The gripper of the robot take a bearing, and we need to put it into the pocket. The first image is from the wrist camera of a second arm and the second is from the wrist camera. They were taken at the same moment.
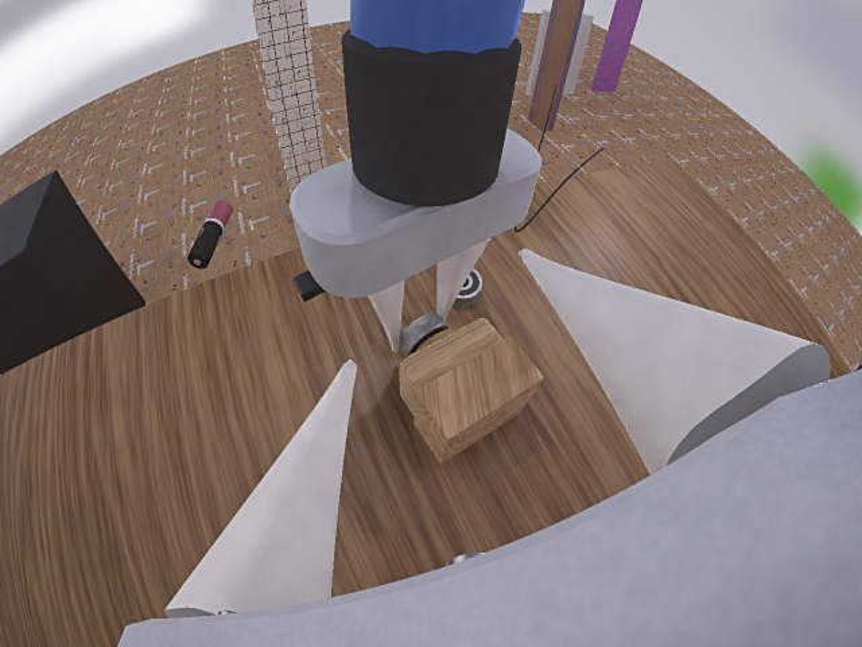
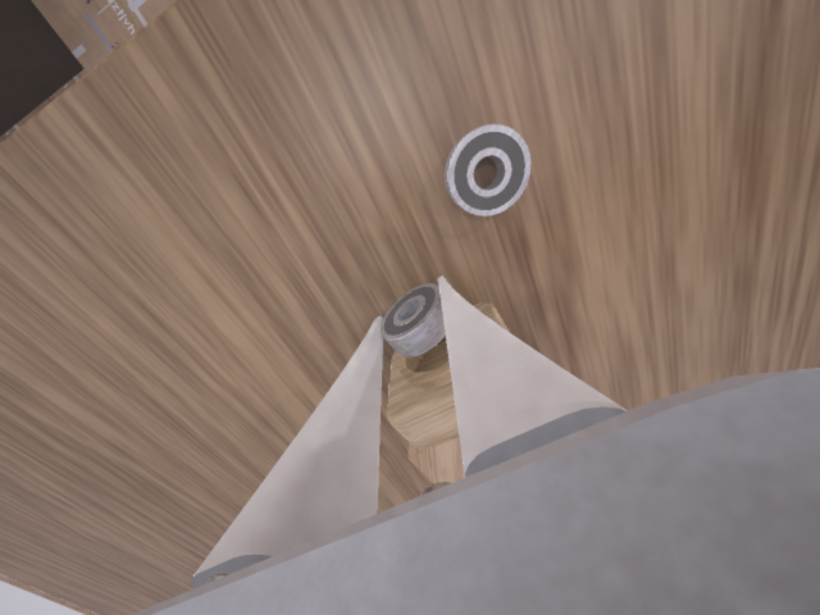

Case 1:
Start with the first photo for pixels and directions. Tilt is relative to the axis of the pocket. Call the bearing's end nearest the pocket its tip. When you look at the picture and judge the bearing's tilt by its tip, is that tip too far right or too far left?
The tip is too far right.
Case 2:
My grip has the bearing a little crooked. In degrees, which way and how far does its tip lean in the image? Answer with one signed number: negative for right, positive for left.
-2°
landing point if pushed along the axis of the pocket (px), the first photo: (435, 352)
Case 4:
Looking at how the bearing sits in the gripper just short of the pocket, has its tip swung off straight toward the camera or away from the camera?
Its tip has swung 7° away from the camera.
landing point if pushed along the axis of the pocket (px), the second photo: (434, 340)
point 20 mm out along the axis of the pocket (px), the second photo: (412, 310)
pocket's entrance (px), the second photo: (436, 343)
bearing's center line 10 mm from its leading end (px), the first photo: (419, 331)
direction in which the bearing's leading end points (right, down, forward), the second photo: [0.61, 0.66, 0.44]
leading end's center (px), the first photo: (428, 342)
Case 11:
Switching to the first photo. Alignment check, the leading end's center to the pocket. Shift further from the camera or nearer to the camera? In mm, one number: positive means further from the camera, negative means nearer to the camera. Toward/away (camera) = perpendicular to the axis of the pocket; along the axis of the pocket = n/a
-2.5
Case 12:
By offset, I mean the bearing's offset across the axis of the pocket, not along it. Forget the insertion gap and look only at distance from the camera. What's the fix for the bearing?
Move it toward the camera.
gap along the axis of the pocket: 8.8 mm
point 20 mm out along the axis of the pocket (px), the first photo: (420, 327)
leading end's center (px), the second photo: (424, 327)
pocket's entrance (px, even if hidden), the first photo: (436, 350)
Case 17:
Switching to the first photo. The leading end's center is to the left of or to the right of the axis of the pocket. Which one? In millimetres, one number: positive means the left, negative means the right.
1.7
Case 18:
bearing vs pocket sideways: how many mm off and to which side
1.7 mm, left
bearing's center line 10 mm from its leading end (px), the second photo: (411, 312)
